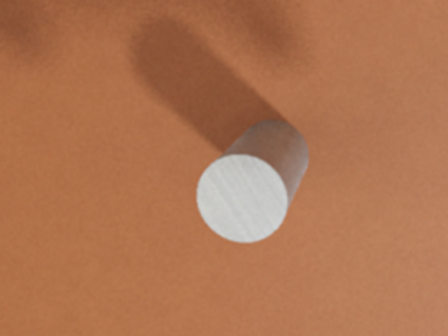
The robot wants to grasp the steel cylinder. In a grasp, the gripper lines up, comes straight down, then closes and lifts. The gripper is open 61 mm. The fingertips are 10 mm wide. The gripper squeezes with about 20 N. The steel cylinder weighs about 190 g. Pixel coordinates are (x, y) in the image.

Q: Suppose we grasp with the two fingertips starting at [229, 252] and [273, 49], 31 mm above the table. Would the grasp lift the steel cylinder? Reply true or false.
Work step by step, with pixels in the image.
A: Way in: clear.
The fingers overlap it by 26 mm from their tips.
Width at the pads: 23 mm
Once gripped, the pads press on it head-on.
Weight: about 190 g
Center of mass: [260, 174], 4 mm horizontally from the middle of where it's gripped
The pads can hold that.
Answer: true
